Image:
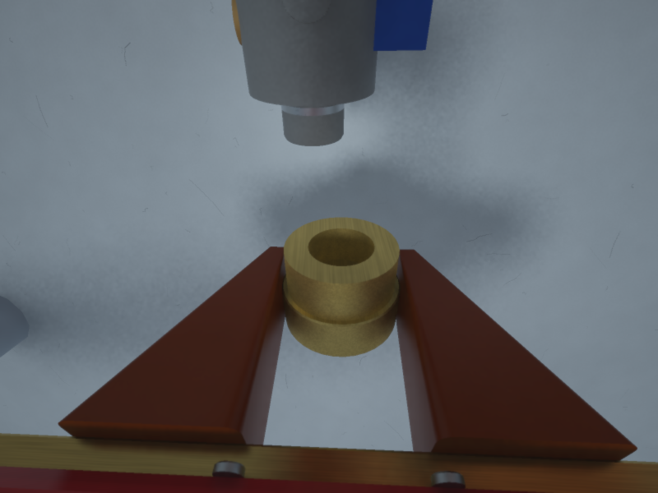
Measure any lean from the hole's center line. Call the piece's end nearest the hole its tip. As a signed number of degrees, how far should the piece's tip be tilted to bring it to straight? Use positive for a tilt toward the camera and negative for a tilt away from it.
+3.3°
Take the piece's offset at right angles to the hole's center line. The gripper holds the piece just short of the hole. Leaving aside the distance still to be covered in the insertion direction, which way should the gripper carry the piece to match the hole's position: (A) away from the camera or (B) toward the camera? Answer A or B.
B
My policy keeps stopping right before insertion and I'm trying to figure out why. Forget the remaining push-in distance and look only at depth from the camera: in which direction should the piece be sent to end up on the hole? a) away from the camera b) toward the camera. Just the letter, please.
b
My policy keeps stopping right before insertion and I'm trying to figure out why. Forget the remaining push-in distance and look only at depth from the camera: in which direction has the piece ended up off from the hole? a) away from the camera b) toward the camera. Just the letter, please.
a
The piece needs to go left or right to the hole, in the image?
Right
